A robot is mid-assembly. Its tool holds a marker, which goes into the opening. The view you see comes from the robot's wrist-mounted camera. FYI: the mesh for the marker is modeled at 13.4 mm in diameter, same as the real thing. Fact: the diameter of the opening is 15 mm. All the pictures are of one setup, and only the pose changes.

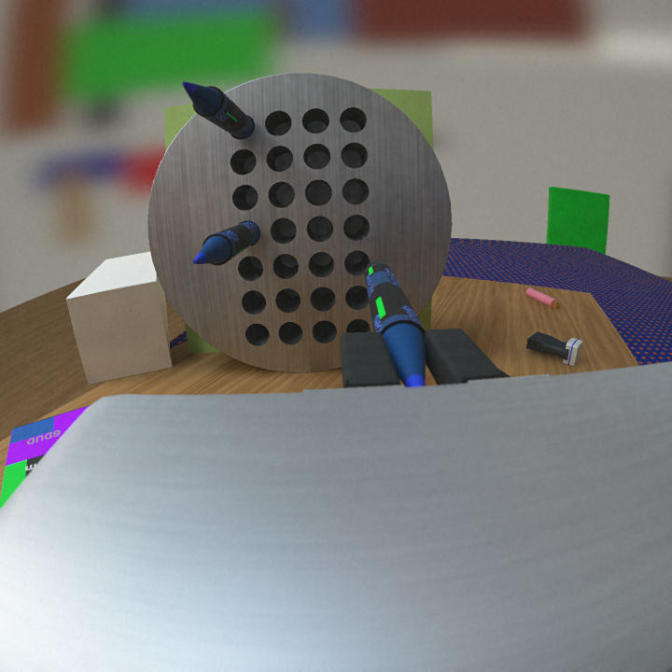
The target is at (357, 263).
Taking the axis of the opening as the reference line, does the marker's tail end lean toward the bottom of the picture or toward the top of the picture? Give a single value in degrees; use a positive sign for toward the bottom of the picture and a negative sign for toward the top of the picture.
-1.5
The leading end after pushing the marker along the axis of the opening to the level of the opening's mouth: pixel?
(371, 263)
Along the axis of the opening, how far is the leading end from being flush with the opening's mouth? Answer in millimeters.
Can't tell exactly from nearly end-on: roughly 12 to 35 mm. A look from the side would help.

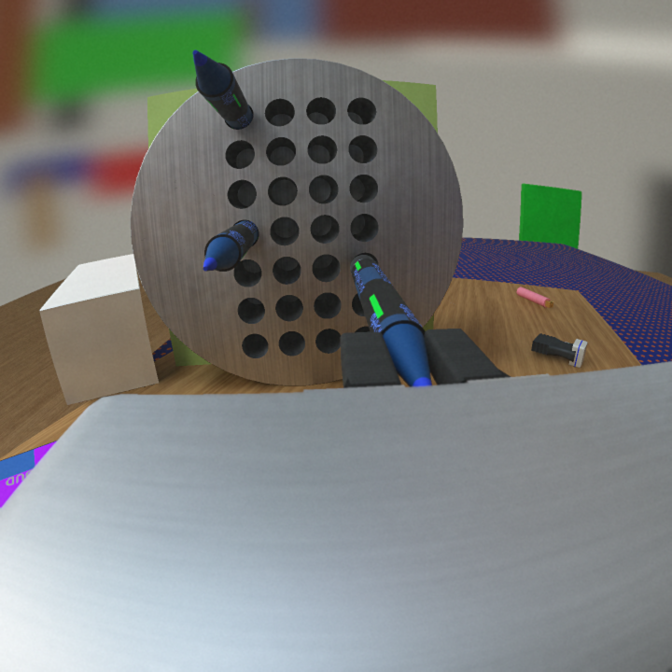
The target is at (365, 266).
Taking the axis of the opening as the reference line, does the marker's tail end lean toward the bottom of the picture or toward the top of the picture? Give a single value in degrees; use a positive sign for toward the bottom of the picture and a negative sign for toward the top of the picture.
-0.1
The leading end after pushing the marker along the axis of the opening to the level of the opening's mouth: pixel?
(359, 263)
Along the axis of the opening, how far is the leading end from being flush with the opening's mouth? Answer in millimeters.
10.4 mm

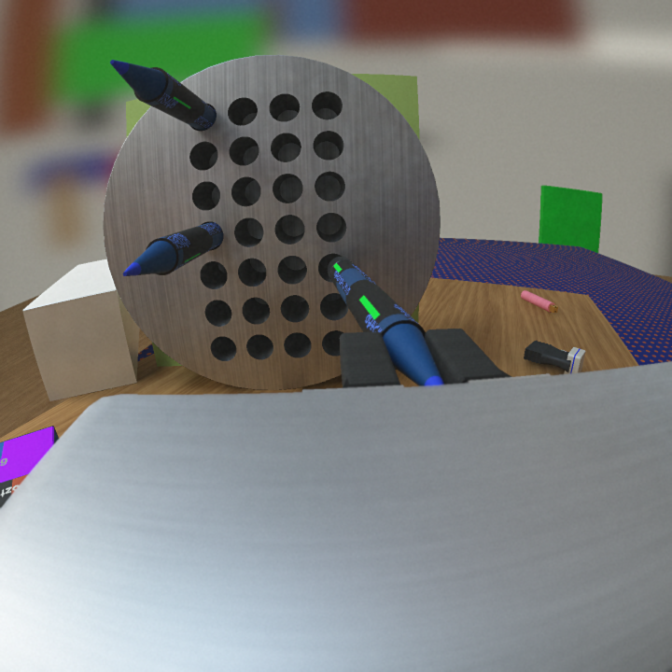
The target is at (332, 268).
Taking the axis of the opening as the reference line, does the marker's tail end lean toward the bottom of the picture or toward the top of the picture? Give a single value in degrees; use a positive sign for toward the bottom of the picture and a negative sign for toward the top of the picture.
-0.4
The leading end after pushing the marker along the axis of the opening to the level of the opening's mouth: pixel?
(339, 268)
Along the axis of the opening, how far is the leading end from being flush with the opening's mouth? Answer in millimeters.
Can't tell exactly from nearly end-on: roughly 0 to 9 mm. A look from the side would help.
